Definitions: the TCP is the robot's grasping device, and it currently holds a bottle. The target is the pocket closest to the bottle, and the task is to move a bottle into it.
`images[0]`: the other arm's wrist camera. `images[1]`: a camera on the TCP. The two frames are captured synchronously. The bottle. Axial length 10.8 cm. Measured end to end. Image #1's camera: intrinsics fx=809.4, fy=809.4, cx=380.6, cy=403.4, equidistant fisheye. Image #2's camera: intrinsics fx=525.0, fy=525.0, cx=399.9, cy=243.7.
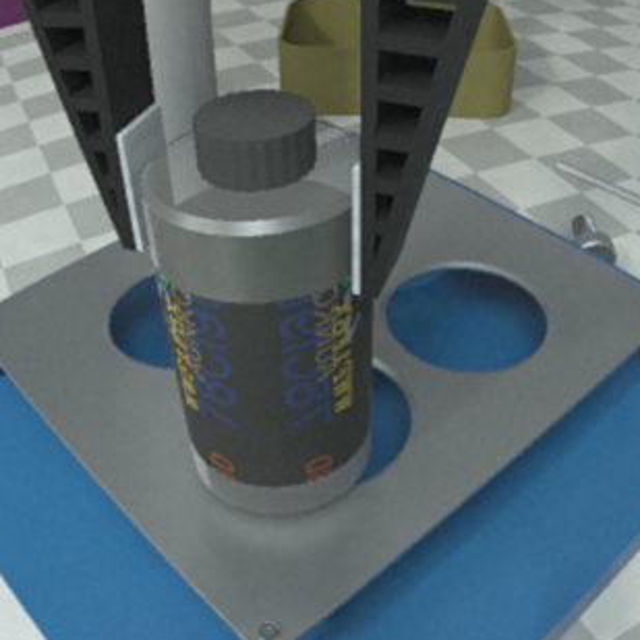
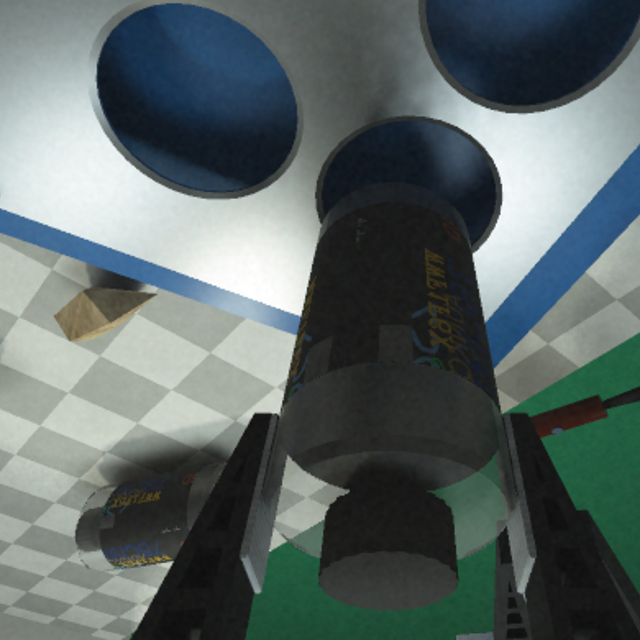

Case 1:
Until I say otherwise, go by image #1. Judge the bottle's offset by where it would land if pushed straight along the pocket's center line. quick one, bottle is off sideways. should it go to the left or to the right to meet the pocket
to the right
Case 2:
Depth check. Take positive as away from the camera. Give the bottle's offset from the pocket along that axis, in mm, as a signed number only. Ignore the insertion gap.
-12.9
